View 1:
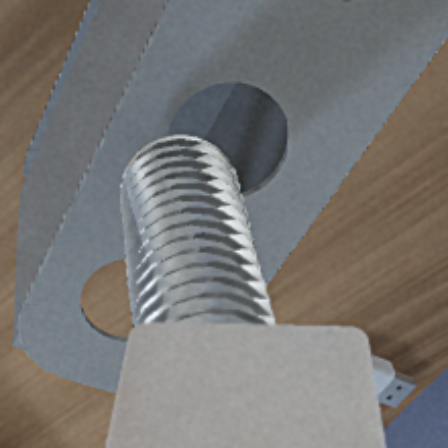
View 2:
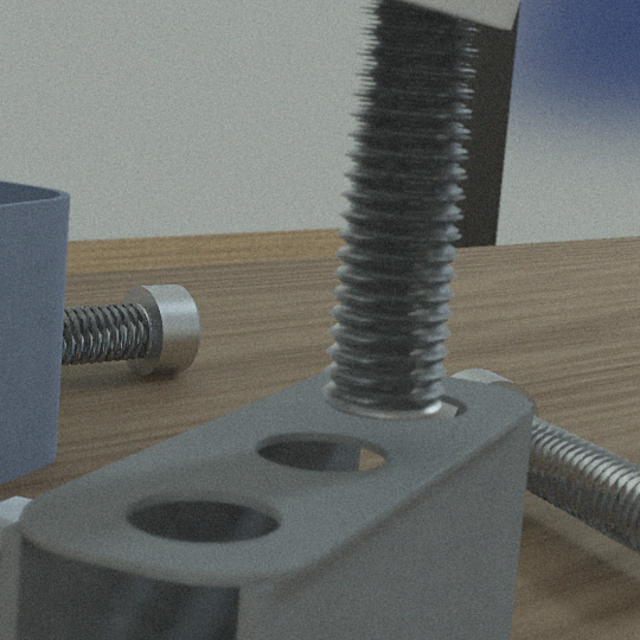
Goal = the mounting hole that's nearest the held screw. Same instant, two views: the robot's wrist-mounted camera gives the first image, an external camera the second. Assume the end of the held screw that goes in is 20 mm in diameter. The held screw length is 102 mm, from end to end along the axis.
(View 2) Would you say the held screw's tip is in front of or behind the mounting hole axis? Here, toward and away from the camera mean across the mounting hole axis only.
behind

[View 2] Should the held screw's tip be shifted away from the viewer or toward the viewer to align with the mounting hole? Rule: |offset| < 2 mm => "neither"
toward

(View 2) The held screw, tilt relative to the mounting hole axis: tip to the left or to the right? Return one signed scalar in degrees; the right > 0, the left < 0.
-1

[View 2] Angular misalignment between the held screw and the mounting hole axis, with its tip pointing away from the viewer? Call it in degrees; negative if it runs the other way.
0

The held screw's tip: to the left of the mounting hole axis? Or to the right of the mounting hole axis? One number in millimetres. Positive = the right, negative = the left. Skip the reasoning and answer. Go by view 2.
9.0
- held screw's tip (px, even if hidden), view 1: [178, 187]
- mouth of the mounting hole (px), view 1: [228, 144]
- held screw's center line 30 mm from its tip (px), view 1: [199, 300]
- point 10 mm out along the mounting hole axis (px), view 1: [237, 175]
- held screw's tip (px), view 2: [382, 405]
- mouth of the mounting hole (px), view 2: [321, 451]
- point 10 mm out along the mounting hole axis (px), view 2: [326, 390]
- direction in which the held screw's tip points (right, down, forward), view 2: [-0.10, 0.98, 0.16]
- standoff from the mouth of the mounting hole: 7.3 mm
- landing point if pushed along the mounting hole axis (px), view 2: [378, 448]
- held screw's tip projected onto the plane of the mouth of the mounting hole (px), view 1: [174, 164]

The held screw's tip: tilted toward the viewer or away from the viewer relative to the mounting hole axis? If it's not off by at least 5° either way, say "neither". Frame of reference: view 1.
neither
